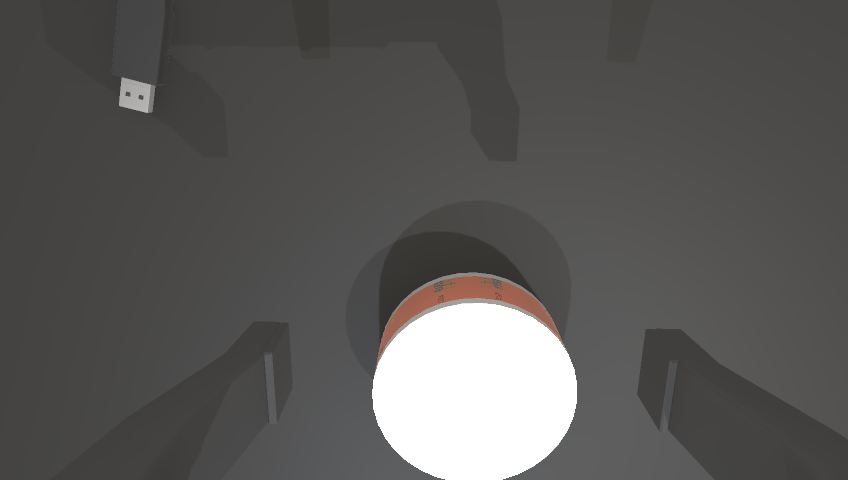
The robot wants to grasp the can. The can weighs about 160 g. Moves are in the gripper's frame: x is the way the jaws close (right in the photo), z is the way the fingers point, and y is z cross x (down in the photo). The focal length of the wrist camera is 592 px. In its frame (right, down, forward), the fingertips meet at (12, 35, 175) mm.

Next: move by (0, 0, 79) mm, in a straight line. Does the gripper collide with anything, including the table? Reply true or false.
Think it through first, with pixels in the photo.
Path of the gripper's tip: (465, 358) to (456, 268)
Height above the table: 95 mm to 15 mm
Nothing is in the way.
Answer: false

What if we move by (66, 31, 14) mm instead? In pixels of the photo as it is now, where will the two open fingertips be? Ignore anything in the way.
(503, 424) and (816, 430)

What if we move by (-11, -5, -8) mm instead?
(243, 351) and (611, 358)

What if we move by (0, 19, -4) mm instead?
(291, 417) and (637, 424)

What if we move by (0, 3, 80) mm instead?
(335, 271) and (577, 275)

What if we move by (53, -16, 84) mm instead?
(459, 228) and (705, 231)

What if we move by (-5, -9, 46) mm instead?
(305, 272) and (588, 277)

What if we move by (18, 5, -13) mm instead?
(343, 394) and (718, 402)
